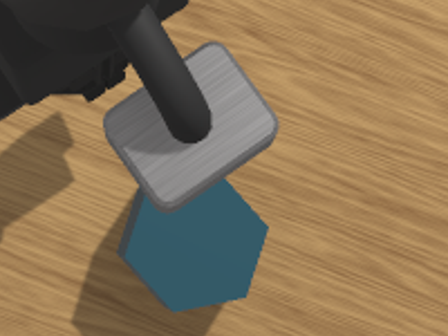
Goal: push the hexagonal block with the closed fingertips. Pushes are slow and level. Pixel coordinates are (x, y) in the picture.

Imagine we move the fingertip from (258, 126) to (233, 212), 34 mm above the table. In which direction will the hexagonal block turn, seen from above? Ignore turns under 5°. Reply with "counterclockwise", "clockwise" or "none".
clockwise
